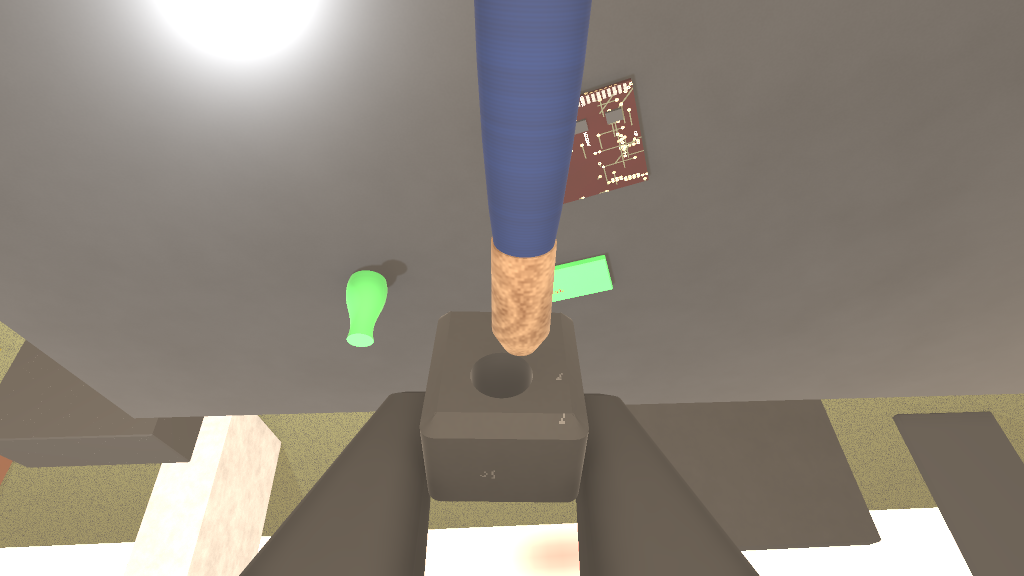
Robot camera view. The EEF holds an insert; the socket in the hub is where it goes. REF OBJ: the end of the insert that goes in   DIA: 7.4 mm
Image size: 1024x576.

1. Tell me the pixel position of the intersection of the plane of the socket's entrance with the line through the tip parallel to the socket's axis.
(519, 367)
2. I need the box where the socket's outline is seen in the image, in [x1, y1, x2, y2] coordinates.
[470, 352, 532, 398]
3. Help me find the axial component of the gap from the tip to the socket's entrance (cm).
0.4 cm
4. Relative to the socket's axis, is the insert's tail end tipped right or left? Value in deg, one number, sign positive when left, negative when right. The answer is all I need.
0
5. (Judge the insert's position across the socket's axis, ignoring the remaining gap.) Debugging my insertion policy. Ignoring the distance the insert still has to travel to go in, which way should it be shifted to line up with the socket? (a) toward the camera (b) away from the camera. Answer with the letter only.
a
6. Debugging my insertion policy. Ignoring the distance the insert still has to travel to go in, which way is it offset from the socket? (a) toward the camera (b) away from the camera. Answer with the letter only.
b
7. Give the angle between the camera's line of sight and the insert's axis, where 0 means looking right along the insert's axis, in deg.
47 degrees
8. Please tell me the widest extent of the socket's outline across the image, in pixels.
62 px
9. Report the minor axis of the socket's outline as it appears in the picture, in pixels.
45 px
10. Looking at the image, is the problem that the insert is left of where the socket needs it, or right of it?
It's right of it.
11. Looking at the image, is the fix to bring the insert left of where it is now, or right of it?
The fix is to bring it left.
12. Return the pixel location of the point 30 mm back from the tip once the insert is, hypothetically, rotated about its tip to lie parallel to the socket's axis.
(528, 113)
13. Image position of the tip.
(520, 344)
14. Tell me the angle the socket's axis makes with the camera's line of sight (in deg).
44 degrees
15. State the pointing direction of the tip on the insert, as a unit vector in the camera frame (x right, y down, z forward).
[-0.01, 0.80, 0.59]
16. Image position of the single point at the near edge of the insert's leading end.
(520, 356)
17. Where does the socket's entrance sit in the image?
(501, 374)
